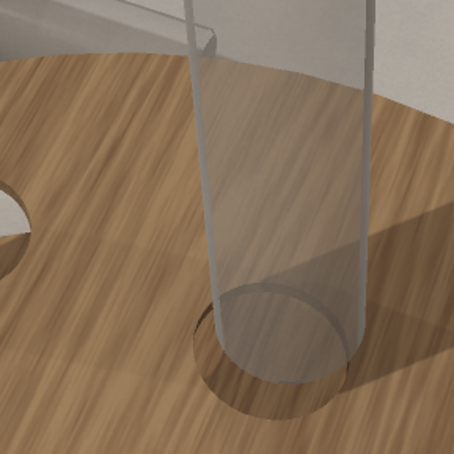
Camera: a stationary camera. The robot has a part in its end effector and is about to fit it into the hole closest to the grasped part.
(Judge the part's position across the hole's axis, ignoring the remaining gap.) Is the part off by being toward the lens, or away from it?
Away from the lens, 2.1 mm.

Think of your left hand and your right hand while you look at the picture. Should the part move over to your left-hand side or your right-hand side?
It should move over to the left-hand side.

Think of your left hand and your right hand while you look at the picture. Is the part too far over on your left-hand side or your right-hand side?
It's too far over on the right-hand side.

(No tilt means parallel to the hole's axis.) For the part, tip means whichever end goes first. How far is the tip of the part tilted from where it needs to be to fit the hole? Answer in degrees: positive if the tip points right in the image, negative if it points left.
+8.0°

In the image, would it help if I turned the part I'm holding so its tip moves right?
No

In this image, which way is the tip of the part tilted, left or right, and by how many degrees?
Right, 8.0 degrees
